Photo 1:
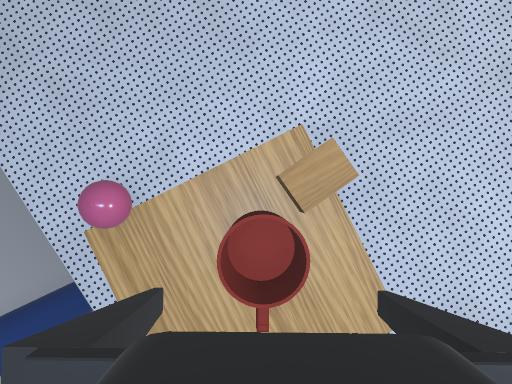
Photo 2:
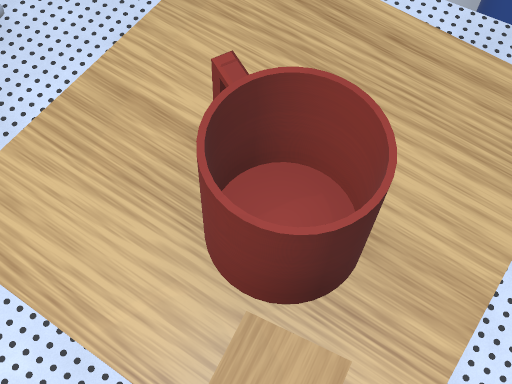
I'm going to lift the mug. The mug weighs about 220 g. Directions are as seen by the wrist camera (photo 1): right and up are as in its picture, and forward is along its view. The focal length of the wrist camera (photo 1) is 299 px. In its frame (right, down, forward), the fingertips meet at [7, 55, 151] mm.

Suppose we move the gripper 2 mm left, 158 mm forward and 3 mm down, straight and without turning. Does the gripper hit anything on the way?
No

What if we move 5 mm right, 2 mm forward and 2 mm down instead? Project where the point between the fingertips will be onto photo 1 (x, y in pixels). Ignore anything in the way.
[279, 302]

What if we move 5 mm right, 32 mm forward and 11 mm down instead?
[276, 300]

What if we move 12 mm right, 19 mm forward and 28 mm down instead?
[290, 337]

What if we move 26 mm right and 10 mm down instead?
[322, 320]

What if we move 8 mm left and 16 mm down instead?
[254, 333]

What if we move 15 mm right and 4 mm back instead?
[301, 303]

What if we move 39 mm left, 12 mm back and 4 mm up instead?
[187, 301]

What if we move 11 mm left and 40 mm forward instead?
[250, 278]
